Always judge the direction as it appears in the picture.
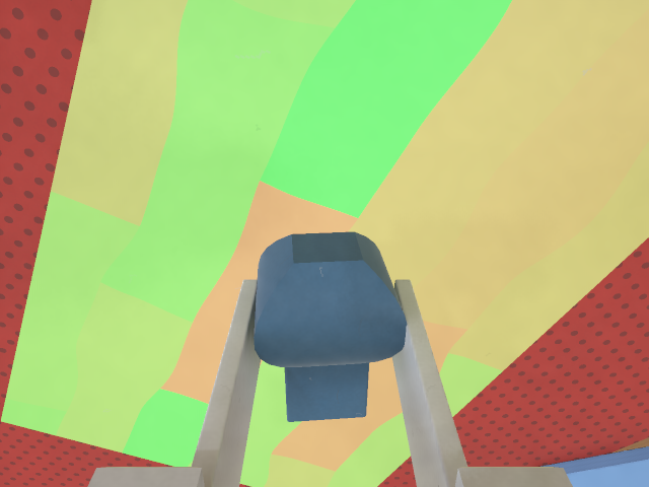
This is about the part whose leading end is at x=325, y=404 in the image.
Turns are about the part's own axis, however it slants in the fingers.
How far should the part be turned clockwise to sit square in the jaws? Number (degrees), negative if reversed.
5

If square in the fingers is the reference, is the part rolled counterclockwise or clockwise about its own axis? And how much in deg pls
5° counterclockwise
